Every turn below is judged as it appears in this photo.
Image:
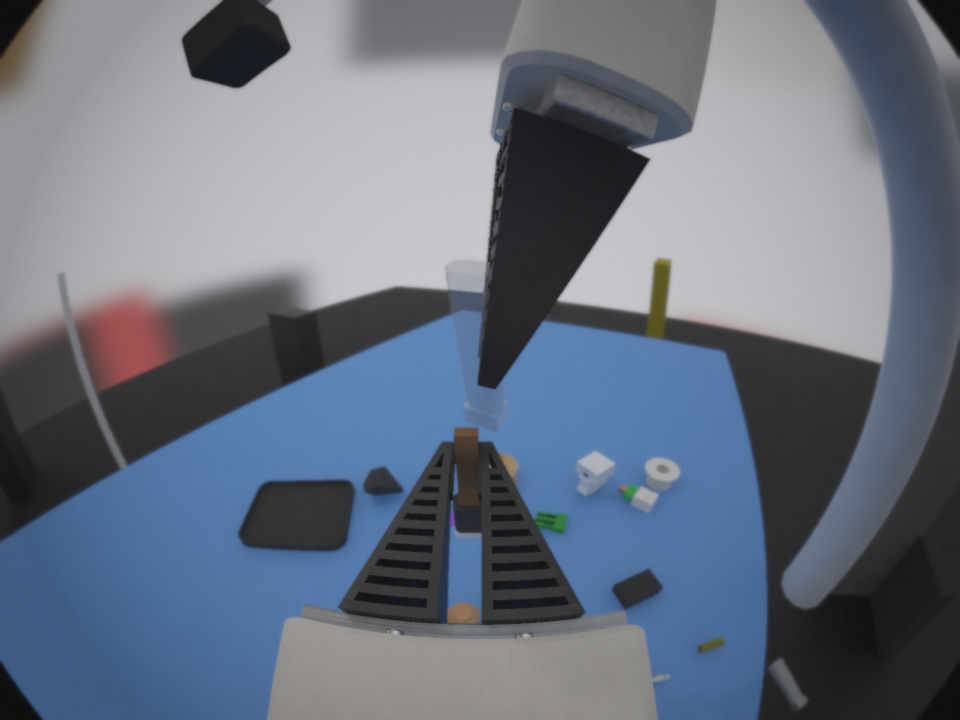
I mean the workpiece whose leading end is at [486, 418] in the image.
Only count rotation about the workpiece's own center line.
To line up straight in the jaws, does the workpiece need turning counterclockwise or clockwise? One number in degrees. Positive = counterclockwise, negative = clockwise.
30.4

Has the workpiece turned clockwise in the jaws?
Yes

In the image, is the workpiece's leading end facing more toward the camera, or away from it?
Away
